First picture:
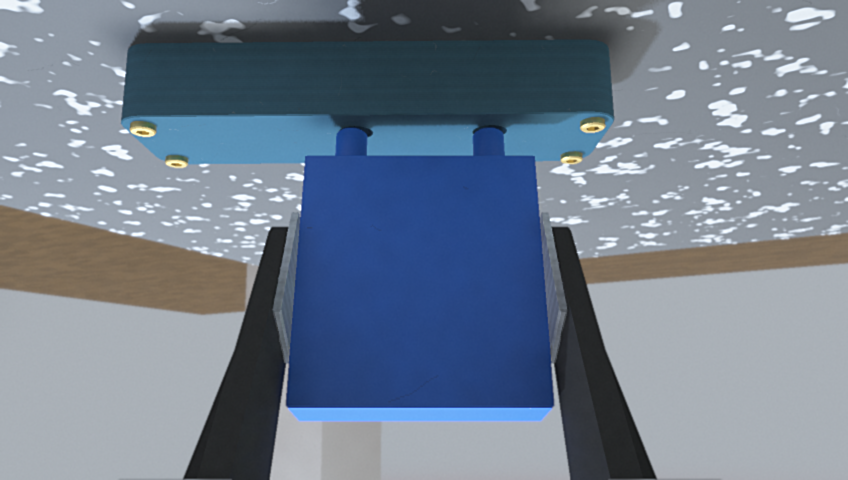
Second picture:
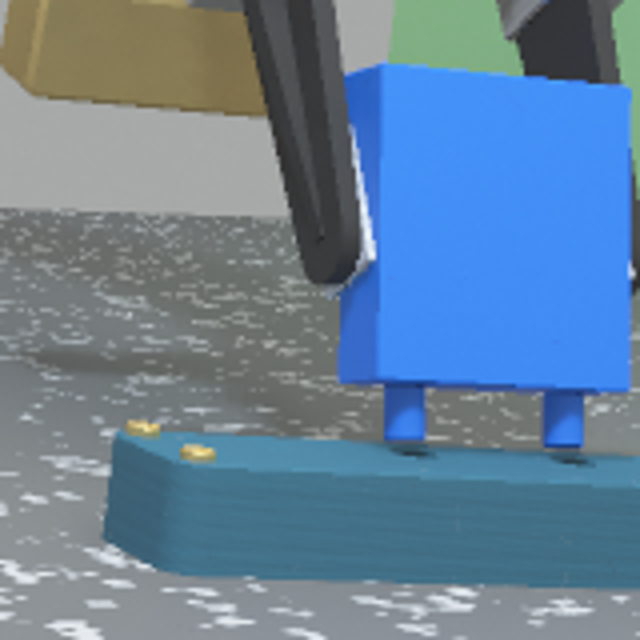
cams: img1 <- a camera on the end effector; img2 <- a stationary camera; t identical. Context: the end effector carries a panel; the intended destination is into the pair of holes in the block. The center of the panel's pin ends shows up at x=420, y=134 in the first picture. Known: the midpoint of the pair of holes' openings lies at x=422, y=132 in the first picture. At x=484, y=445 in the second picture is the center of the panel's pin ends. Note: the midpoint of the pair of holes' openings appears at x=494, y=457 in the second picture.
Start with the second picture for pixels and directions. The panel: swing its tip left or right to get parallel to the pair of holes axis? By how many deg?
left, 6°

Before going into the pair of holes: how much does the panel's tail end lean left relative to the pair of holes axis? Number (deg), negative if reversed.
6

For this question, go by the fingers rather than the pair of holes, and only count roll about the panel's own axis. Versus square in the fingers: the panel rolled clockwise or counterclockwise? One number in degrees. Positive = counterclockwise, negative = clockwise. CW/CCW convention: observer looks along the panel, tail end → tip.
0

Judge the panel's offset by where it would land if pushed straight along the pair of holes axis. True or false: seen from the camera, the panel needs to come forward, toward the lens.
True

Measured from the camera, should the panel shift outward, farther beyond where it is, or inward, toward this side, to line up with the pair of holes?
Inward

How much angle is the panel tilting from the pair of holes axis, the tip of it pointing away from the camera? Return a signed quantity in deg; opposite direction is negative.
-10
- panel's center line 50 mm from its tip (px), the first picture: x=420, y=330
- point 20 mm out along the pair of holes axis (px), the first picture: x=423, y=209
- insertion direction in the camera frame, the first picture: [-0.01, -0.97, 0.22]
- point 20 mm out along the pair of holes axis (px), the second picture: x=507, y=349
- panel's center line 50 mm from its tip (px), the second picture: x=487, y=175
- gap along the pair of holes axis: 2 mm
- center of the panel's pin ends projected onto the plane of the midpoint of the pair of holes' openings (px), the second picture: x=483, y=454
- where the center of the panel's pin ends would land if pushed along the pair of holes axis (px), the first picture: x=419, y=127
